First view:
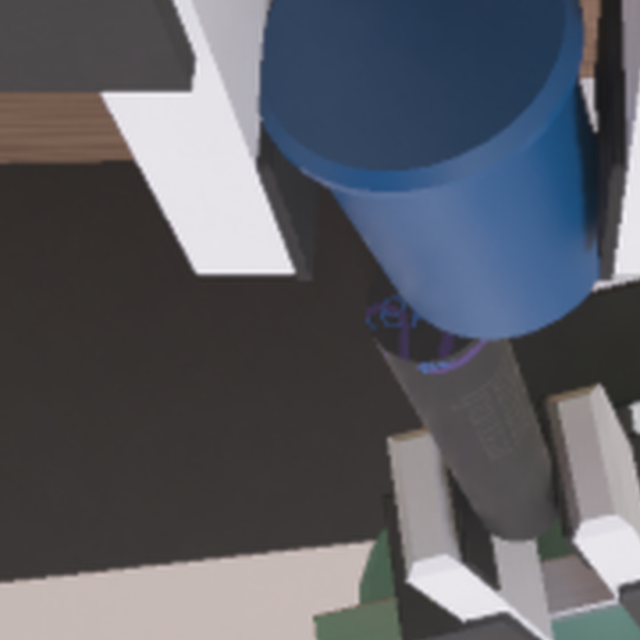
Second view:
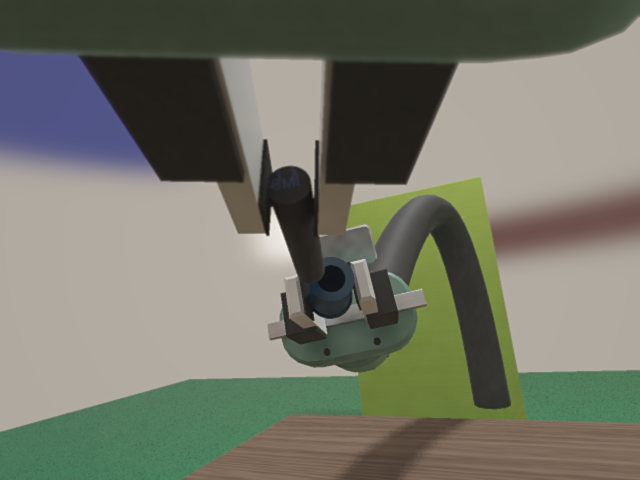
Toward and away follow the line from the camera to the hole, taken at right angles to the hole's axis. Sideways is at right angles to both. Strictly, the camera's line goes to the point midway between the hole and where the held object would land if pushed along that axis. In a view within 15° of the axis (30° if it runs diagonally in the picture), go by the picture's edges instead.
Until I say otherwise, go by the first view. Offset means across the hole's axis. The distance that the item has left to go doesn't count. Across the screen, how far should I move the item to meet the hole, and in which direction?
9.6 mm to the right
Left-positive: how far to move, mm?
-9.6 mm
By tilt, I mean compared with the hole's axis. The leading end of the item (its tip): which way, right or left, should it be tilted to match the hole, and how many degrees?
Left, 3°
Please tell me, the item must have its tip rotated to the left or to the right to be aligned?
To the left.
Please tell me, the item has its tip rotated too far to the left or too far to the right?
Too far to the right.
